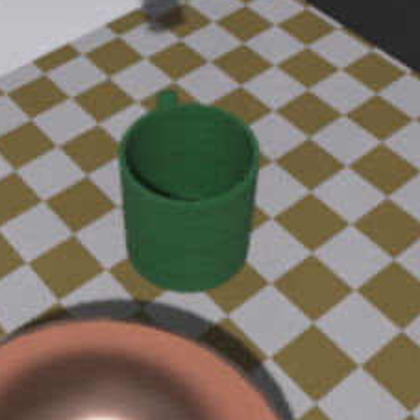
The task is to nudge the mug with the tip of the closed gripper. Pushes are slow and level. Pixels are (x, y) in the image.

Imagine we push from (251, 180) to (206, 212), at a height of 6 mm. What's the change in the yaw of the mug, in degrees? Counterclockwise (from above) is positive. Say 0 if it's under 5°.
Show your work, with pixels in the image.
In the image, it goes mostly left.
The center of mass is at (185, 198). Projected to the push's height, it's at (185, 227).
The push's line passes through the center of mass.
Pushing left, through the center of mass, slides it with almost no turn.
Answer: 0
